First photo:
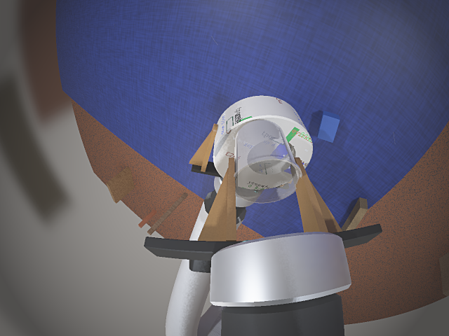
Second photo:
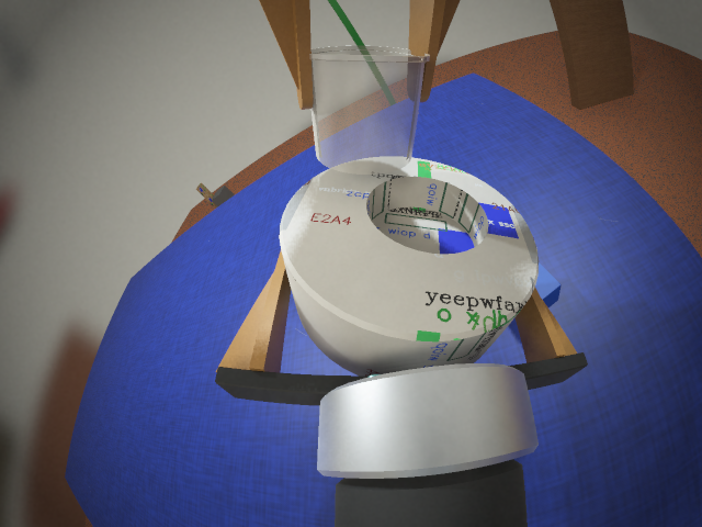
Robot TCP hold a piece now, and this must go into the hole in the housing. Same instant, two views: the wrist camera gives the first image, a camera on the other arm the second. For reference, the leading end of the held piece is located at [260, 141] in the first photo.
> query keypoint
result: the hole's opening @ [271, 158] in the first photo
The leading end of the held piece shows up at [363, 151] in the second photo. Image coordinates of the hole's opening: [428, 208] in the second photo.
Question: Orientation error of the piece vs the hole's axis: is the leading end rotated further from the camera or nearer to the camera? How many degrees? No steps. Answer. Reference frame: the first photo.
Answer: 0.2° further

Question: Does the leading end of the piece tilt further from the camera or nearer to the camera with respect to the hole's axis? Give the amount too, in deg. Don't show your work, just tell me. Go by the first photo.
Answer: 0.2° further

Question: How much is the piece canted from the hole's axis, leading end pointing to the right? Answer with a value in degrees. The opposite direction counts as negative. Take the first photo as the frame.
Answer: 0.4

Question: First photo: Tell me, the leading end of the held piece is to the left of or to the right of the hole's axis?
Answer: left

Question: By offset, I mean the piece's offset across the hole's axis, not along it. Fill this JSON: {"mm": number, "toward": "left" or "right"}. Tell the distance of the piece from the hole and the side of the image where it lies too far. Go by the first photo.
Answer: {"mm": 6.7, "toward": "left"}

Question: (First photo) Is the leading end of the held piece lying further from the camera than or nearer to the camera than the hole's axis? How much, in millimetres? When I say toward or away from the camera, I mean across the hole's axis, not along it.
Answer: 34.2 mm nearer

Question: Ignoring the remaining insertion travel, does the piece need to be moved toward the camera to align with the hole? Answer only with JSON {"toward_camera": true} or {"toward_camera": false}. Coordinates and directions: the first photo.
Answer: {"toward_camera": false}
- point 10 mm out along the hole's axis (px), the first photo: [273, 166]
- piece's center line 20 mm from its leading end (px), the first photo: [263, 158]
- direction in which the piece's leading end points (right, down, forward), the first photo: [0.02, -0.74, 0.68]
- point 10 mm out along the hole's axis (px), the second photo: [433, 187]
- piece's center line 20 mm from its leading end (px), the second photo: [364, 106]
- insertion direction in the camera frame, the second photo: [0.00, 0.67, 0.74]
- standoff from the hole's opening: 11.5 mm
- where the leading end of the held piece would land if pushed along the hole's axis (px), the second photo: [363, 174]
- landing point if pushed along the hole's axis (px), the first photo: [258, 132]

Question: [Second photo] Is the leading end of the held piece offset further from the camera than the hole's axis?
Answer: yes

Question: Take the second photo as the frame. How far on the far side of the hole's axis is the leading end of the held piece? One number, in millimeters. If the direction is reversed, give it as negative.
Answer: 19.9
